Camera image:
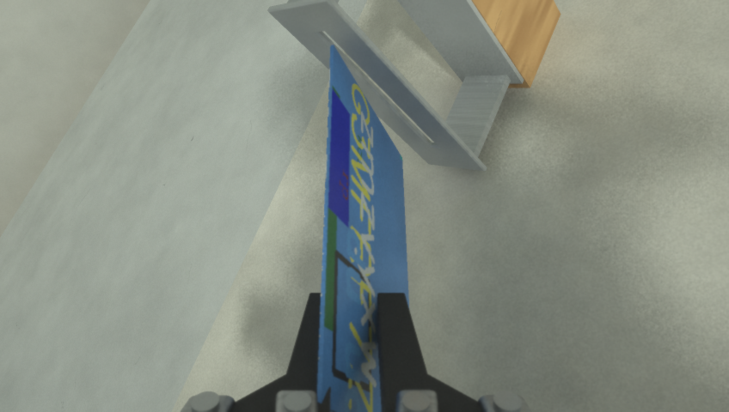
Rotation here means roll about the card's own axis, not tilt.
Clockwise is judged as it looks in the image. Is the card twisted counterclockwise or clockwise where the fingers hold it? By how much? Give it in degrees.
Counterclockwise, 23°

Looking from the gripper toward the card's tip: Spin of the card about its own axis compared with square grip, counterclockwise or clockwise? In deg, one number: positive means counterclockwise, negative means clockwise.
23
